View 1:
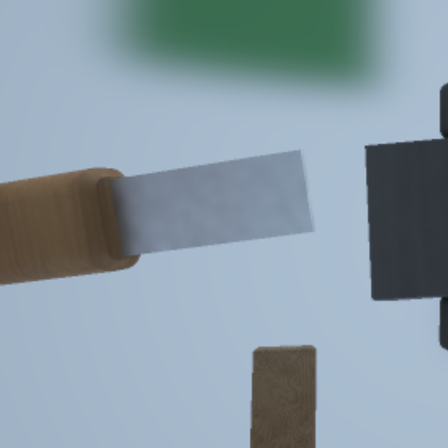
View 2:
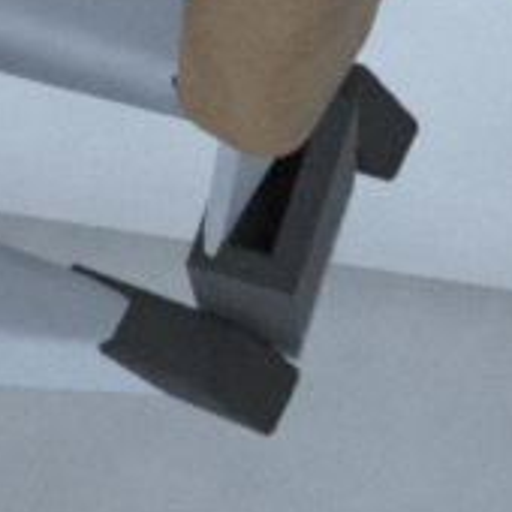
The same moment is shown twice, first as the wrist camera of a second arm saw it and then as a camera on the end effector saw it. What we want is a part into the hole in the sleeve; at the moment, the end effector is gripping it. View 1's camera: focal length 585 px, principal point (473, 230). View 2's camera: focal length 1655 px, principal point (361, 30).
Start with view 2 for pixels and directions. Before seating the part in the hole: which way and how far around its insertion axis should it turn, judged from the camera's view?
counterclockwise 11.8°

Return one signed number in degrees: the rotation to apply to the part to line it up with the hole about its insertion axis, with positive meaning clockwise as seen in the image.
-11.8

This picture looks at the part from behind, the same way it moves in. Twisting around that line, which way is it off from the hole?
Clockwise.

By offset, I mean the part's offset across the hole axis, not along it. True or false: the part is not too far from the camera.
True

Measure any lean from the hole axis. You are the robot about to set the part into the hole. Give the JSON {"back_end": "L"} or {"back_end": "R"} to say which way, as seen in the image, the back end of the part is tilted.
{"back_end": "R"}

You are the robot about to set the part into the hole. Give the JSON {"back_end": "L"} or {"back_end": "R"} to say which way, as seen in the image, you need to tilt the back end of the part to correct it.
{"back_end": "L"}

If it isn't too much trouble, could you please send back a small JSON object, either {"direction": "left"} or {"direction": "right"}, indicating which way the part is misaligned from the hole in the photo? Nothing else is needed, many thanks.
{"direction": "left"}
